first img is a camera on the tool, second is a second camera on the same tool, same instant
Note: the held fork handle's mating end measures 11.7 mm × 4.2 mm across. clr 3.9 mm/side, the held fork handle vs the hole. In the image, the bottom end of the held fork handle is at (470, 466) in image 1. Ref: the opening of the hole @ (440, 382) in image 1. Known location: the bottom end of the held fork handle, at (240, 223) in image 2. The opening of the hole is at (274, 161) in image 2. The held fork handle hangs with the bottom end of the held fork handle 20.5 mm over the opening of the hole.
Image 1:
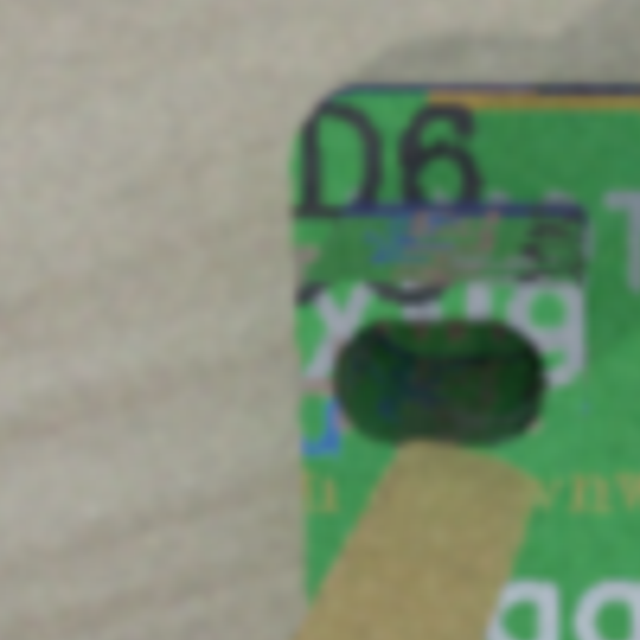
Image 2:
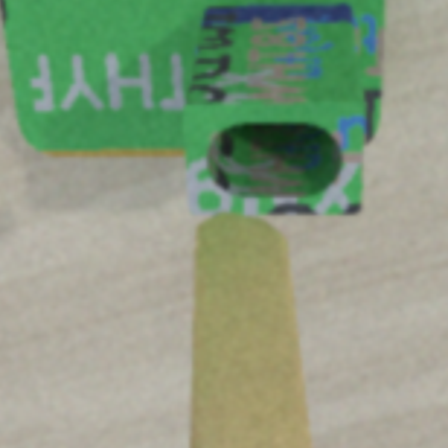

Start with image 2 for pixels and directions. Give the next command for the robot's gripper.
Swing the held fork handle's rear end 4° left, pivoting on its leading end. Turn it 15° counterclockwise, as seen from its rear end. Move the held fork handle 3.9 mm right. Then guide it straight in.
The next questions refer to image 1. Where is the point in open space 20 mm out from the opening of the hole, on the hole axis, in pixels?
(423, 443)
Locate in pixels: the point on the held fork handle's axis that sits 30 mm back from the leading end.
(417, 585)
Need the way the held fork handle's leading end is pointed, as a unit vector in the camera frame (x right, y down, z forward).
[0.08, -0.34, 0.94]
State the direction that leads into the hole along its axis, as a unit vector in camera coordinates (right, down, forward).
[0.01, -0.35, 0.94]
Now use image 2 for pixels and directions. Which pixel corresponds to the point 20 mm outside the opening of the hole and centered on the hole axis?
(271, 232)
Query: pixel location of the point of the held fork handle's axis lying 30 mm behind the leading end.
(247, 371)
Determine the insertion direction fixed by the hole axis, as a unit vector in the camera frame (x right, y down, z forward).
[0.06, -0.52, 0.85]
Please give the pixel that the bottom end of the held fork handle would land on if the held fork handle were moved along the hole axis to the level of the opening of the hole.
(247, 150)
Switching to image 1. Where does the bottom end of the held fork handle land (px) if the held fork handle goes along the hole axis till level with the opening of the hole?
(483, 402)
